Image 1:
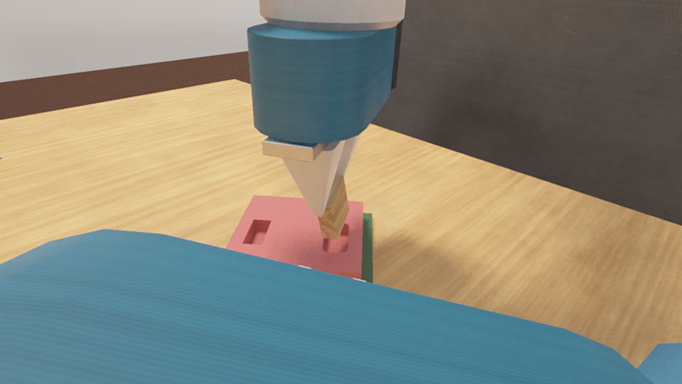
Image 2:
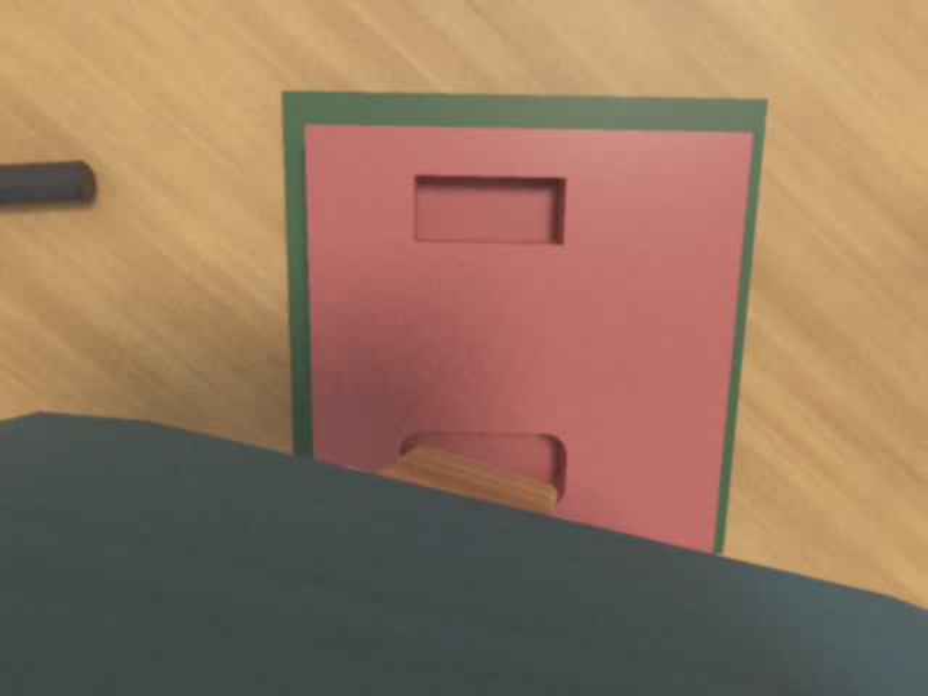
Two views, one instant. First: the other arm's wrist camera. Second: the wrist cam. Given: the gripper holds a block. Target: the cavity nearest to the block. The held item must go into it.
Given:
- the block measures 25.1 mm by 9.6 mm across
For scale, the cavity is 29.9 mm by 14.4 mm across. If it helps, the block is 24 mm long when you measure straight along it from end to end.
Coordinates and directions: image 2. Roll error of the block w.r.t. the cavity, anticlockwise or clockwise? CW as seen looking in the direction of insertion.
Clockwise
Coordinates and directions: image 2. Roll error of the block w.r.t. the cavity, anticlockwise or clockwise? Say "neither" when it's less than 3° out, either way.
Clockwise
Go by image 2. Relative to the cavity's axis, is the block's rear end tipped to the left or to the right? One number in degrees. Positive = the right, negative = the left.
-11
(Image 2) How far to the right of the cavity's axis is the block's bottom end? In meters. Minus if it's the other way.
-0.0009
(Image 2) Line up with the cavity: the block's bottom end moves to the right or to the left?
Right
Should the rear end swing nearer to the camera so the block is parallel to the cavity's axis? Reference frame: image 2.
No
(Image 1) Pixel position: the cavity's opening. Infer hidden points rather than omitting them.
(336, 236)
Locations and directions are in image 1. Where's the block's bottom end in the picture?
(336, 222)
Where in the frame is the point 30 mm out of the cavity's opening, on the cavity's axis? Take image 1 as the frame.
(337, 190)
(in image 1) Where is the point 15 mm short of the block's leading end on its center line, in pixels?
(332, 202)
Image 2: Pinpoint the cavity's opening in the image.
(483, 470)
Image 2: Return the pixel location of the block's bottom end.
(478, 491)
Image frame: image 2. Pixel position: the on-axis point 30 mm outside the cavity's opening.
(486, 549)
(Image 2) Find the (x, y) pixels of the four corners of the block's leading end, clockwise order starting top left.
(414, 442), (559, 487), (544, 542), (400, 496)
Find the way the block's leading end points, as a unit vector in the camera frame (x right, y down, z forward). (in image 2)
[0.20, -0.04, 0.98]
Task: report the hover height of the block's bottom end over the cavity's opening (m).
0.0102
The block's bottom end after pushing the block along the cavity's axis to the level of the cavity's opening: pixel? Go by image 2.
(478, 469)
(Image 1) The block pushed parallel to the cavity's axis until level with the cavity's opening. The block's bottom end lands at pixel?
(335, 237)
